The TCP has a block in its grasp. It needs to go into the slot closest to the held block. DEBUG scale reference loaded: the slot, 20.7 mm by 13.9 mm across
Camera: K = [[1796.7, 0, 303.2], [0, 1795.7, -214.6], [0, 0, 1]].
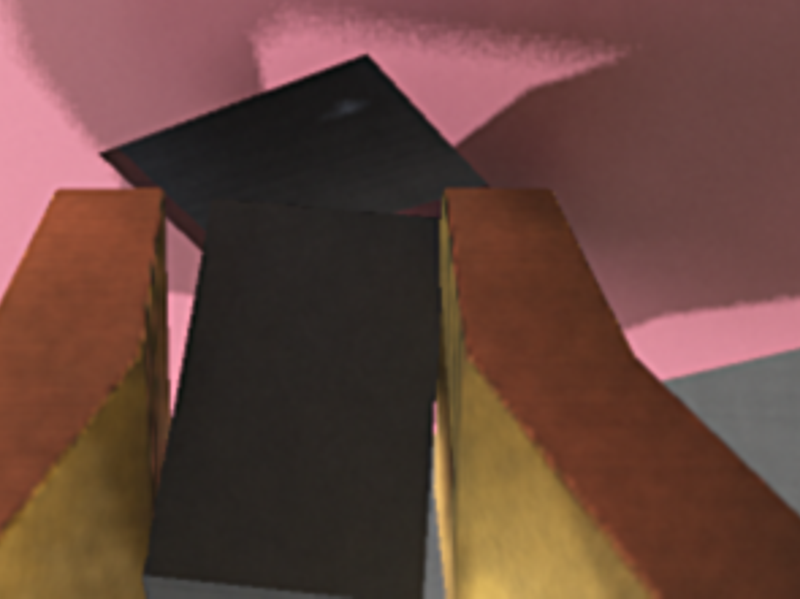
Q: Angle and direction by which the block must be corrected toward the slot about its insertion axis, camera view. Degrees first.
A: 37° counterclockwise

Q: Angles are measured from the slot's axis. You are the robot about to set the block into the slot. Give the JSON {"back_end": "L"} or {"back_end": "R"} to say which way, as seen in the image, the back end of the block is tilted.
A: {"back_end": "R"}

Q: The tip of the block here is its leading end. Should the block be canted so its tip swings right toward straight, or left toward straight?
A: Right

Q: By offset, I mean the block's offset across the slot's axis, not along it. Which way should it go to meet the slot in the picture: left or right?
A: Left

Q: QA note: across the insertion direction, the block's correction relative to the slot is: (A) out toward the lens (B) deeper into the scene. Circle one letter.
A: A
